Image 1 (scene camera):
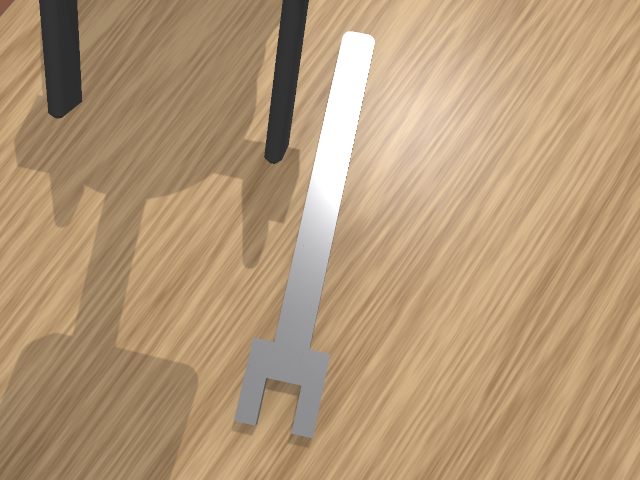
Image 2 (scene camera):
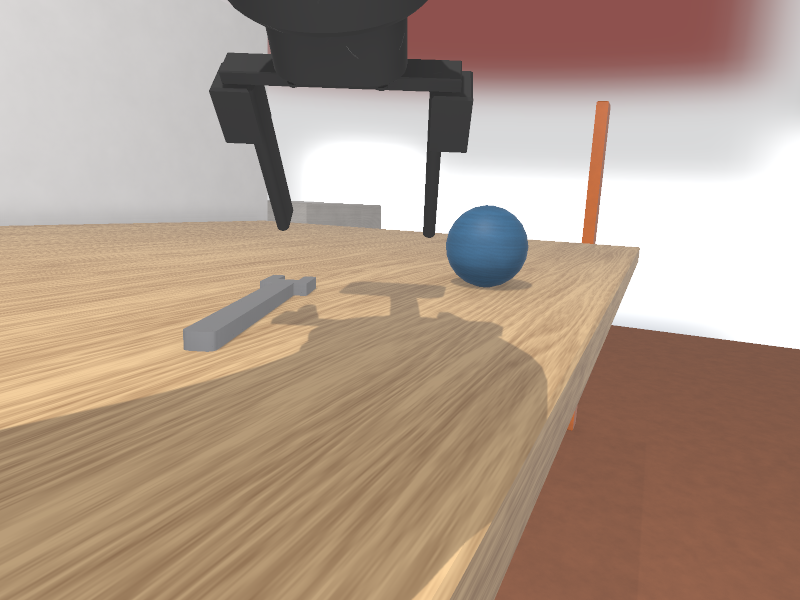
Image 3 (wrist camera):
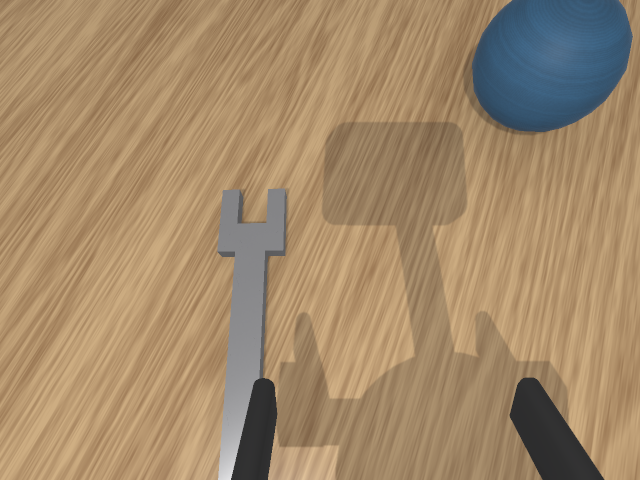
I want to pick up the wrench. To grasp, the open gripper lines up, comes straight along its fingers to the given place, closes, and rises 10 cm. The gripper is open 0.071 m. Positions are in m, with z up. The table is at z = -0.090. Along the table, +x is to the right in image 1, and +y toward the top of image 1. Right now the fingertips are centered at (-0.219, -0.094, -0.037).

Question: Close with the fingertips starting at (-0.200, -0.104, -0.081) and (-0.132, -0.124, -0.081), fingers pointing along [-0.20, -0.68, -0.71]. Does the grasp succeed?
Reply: Yes.
